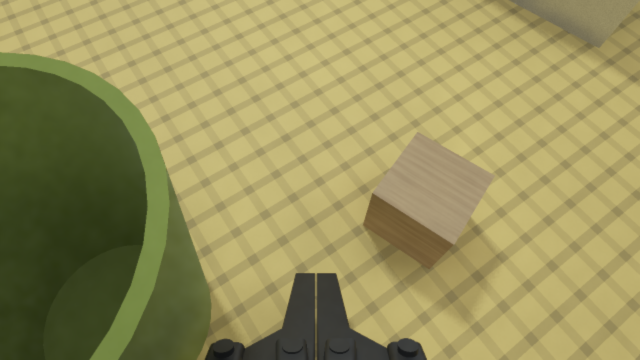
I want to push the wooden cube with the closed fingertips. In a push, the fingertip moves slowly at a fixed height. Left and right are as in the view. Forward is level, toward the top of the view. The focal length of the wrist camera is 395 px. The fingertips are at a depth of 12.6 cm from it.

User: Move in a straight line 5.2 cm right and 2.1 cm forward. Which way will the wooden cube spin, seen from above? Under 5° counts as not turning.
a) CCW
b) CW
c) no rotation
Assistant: a
